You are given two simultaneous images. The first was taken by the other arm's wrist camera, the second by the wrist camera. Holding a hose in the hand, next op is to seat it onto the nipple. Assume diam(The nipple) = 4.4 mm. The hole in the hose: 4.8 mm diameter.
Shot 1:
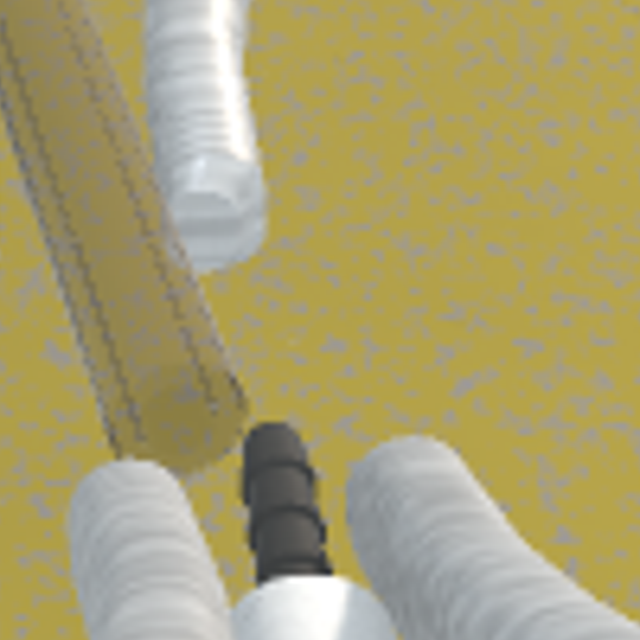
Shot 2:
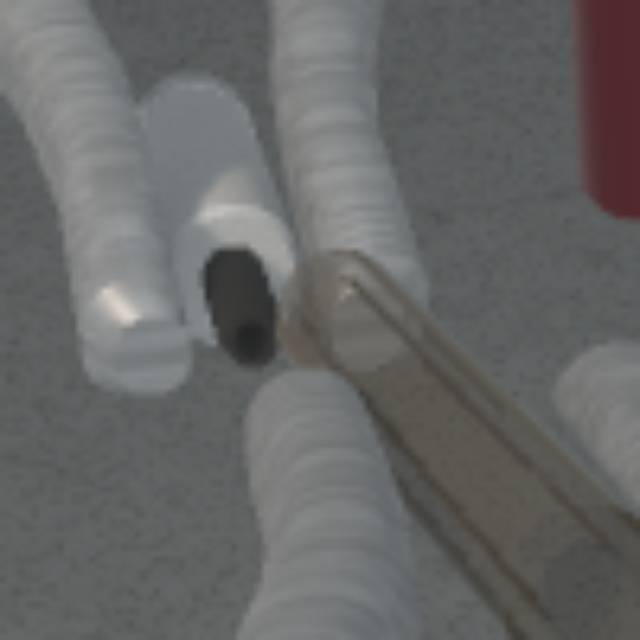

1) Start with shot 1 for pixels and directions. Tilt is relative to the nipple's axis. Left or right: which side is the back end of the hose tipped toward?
Left
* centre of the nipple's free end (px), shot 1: (272, 445)
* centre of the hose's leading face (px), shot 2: (336, 315)
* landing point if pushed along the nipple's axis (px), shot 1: (178, 432)
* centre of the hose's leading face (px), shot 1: (177, 421)

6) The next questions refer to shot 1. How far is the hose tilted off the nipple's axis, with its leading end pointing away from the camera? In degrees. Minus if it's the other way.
-1
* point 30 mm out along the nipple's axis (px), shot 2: (298, 499)
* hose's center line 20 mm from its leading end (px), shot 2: (428, 417)

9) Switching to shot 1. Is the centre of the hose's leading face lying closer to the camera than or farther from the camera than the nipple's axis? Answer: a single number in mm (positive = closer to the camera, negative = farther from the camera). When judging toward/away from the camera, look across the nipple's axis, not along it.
1.8

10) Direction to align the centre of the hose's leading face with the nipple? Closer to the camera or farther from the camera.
farther
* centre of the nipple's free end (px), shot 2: (252, 340)
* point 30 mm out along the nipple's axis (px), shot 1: (222, 142)
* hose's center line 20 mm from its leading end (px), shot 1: (106, 224)
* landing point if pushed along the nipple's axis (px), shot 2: (335, 311)

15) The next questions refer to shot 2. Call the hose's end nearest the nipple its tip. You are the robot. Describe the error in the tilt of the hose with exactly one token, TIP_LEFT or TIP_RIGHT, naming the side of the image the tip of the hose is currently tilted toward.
TIP_LEFT

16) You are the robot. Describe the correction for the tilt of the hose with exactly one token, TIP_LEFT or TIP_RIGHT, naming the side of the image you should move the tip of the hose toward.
TIP_RIGHT
